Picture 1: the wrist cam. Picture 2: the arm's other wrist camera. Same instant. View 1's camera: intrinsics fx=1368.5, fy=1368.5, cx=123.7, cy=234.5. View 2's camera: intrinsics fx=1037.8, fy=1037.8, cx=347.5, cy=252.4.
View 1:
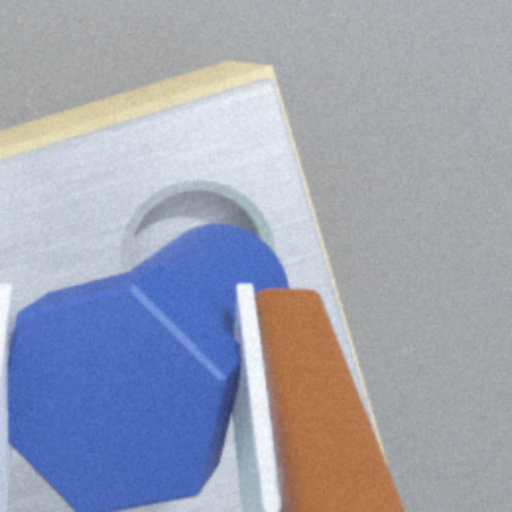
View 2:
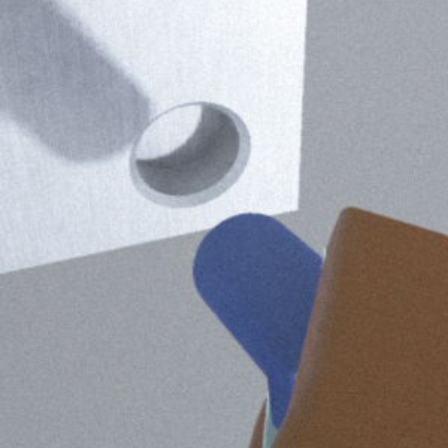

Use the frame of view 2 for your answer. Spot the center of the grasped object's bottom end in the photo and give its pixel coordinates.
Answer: (245, 264)
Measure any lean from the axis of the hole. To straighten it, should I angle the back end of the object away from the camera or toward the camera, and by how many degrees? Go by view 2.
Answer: Away from the camera, 16.2 degrees
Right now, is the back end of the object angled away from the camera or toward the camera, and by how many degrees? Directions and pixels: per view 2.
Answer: Toward the camera, 16.2 degrees
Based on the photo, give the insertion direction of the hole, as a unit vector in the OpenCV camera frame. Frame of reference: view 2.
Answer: [-0.40, -0.61, 0.68]
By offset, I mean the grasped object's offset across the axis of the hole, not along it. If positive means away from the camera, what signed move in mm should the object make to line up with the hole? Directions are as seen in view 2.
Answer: -0.9 mm
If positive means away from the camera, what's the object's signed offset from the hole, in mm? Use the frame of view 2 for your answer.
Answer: +0.9 mm
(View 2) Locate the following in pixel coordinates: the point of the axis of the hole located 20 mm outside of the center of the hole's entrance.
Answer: (229, 225)
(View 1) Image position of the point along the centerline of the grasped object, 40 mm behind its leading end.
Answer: (117, 393)
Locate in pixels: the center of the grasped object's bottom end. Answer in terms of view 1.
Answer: (219, 293)
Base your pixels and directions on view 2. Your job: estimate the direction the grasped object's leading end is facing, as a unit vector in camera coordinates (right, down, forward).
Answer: [-0.43, -0.34, 0.84]
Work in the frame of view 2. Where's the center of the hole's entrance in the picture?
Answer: (191, 156)
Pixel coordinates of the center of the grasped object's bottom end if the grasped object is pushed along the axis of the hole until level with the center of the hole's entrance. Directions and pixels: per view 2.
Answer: (189, 162)
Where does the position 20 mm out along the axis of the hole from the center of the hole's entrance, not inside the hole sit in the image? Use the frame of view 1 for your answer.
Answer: (206, 281)
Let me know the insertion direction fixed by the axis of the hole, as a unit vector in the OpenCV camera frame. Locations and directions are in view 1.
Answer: [0.00, -0.13, 0.99]
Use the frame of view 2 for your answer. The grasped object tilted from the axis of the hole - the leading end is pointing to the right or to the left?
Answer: Left
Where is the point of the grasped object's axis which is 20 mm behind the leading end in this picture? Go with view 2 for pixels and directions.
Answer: (295, 315)
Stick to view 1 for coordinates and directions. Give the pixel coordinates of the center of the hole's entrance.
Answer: (197, 257)
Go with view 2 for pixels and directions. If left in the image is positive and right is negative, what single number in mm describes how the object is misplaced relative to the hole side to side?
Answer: +0.7 mm
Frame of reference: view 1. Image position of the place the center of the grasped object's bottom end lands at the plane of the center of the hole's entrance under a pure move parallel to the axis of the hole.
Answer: (205, 257)
